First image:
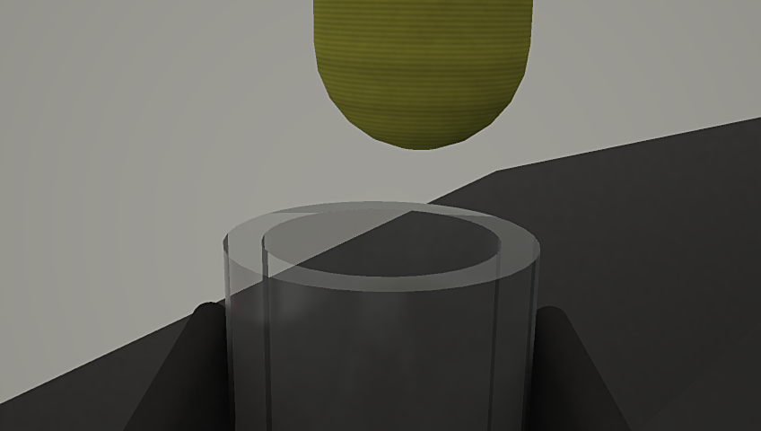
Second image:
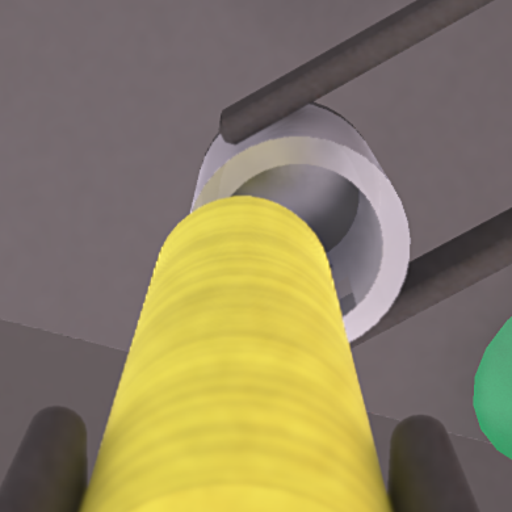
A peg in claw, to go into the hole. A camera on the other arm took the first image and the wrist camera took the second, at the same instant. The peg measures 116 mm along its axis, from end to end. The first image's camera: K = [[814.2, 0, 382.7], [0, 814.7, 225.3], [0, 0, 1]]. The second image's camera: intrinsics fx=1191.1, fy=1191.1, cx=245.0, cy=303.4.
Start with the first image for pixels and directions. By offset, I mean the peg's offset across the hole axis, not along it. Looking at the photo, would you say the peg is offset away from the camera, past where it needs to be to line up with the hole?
Yes

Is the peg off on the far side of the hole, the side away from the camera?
Yes

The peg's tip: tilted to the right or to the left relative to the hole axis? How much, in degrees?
0°

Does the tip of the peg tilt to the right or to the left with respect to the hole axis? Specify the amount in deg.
0°
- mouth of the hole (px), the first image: [381, 238]
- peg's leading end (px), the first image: [418, 146]
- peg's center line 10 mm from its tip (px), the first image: [420, 70]
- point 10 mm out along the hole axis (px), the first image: [382, 160]
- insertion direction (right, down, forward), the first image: [-0.02, 0.96, 0.27]
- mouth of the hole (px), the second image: [297, 248]
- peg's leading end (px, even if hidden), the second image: [242, 262]
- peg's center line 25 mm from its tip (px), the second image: [241, 305]
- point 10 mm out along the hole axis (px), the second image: [299, 262]
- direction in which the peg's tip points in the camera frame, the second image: [0.00, -0.28, 0.96]
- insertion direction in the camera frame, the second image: [0.00, -0.28, 0.96]
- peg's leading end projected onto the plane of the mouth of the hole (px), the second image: [243, 248]
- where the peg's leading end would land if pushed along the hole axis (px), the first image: [416, 221]

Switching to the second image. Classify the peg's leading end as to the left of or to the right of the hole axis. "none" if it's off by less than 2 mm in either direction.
left
